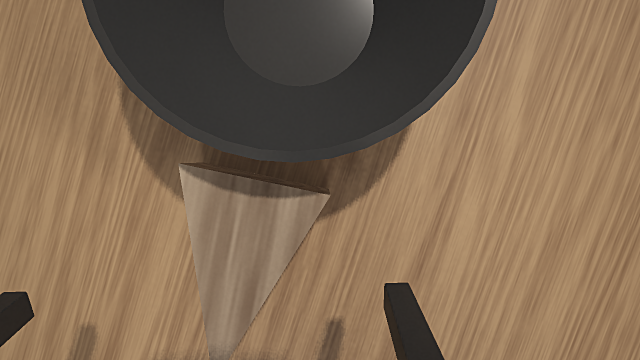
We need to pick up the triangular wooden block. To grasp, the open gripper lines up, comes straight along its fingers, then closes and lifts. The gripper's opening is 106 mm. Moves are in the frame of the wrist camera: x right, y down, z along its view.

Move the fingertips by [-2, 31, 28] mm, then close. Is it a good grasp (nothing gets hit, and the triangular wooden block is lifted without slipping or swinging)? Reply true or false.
false

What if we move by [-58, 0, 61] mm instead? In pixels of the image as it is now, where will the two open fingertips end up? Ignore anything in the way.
[9, 259] and [236, 254]

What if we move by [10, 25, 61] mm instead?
[155, 312] and [381, 307]
